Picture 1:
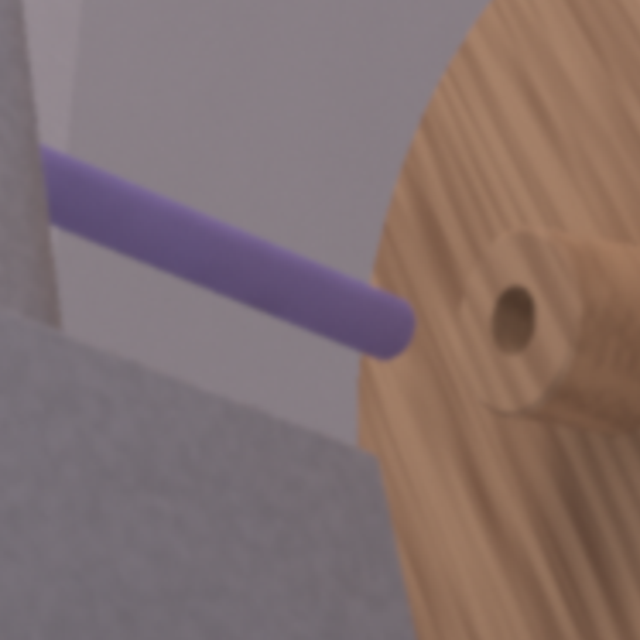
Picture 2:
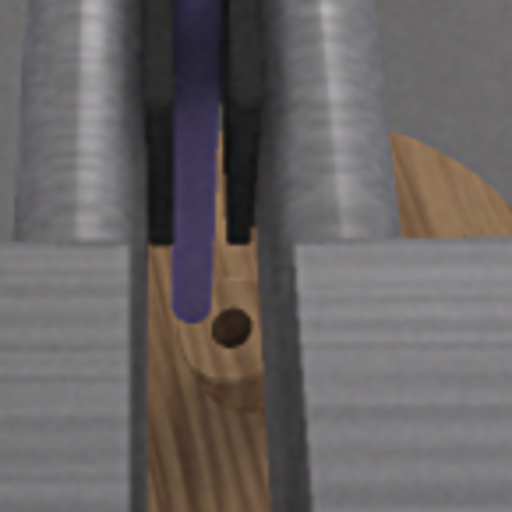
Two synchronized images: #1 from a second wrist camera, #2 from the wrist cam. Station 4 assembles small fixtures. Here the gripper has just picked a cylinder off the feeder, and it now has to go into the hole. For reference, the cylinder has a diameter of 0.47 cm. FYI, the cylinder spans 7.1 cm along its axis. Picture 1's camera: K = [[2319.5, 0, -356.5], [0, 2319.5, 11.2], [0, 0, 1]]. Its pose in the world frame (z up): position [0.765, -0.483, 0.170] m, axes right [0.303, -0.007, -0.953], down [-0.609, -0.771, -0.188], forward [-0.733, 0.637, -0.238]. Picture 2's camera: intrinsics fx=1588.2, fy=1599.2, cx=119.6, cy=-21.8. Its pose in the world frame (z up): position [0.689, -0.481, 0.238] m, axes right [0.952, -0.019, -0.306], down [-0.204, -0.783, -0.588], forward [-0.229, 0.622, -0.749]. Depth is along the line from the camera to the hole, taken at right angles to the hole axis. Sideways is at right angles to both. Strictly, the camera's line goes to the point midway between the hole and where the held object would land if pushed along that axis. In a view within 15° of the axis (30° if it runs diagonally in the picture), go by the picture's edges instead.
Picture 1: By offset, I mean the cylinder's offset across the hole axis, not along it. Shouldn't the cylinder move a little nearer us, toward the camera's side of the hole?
Yes
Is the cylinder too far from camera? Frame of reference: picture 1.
Yes
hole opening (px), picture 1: (513, 320)
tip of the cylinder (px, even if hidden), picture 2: (191, 307)
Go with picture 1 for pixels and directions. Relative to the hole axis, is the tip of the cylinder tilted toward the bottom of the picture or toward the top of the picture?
down
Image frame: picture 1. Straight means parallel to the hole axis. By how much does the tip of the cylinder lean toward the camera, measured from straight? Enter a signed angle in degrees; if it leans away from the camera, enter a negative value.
-13°
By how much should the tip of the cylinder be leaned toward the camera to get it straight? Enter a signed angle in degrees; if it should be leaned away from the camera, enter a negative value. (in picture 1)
13°
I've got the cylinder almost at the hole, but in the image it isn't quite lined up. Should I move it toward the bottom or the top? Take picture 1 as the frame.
top
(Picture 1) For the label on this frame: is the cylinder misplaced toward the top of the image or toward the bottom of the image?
Bottom
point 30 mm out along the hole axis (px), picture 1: (131, 251)
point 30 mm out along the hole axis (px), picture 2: (159, 205)
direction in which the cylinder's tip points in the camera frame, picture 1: [0.83, 0.35, 0.43]
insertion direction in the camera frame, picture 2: [0.31, 0.59, 0.75]
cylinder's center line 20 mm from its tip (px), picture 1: (188, 244)
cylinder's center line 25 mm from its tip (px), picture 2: (193, 195)
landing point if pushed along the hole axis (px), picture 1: (493, 348)
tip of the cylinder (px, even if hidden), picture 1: (394, 331)
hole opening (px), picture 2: (231, 327)
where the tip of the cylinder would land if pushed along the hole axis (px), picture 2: (210, 337)
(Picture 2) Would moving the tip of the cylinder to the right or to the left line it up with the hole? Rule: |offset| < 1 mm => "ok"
right
